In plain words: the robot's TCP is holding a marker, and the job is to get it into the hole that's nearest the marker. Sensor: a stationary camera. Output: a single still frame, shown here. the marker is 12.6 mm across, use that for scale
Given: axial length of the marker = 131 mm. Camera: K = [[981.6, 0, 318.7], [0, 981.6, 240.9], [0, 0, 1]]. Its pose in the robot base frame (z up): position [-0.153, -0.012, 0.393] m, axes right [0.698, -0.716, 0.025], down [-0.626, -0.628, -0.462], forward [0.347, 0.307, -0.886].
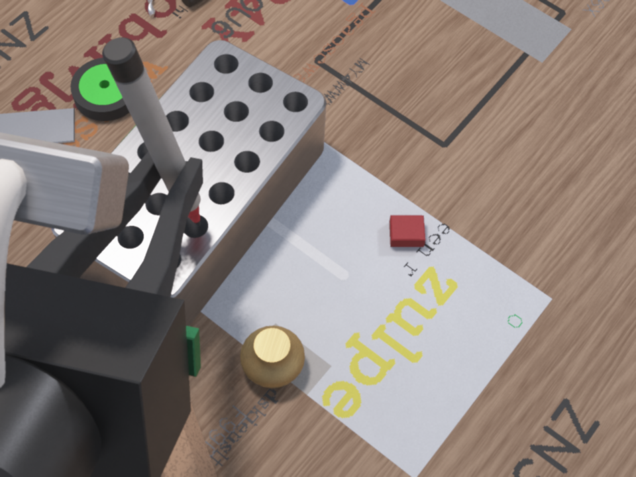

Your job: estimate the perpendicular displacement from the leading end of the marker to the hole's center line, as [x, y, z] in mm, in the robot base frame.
[-1.5, 1.2, 0.0]
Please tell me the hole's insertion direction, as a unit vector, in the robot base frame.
[0.00, 0.00, -1.00]
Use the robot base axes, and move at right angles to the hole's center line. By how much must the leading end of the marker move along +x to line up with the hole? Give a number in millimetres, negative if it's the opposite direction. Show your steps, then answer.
Move right ≈ -1.9 mm, along [0.83, -0.55, 0.00]
Move farther from the camera ≈ 0.2 mm, along [0.55, 0.83, 0.00]
x: -1.9 × 0.83 + 0.2 × 0.55 = -1.5 mm
=> -1.5
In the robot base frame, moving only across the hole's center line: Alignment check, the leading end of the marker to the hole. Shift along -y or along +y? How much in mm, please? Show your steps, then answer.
Move right ≈ -1.9 mm, along [0.83, -0.55, 0.00]
Move farther from the camera ≈ 0.2 mm, along [0.55, 0.83, 0.00]
y: -1.9 × -0.55 + 0.2 × 0.83 = 1.2 mm
=> 1.2 mm +y
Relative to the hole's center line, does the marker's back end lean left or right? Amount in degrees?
8° left
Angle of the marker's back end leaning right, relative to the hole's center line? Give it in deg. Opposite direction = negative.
-8
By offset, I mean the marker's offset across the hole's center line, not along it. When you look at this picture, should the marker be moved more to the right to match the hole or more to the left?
left
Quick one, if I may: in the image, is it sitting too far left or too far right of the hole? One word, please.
right
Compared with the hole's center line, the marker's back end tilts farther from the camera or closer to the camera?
Farther
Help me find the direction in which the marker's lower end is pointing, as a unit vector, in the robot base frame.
[0.09, -0.12, -0.99]
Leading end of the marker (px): [199, 225]
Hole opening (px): [195, 225]
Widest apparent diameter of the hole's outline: 27 px
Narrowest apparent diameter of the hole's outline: 24 px
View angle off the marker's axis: 33°
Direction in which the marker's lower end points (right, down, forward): [0.12, 0.48, 0.87]
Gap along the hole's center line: 0.2 mm
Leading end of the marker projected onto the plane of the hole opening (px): [199, 225]
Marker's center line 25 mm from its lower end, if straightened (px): [194, 199]
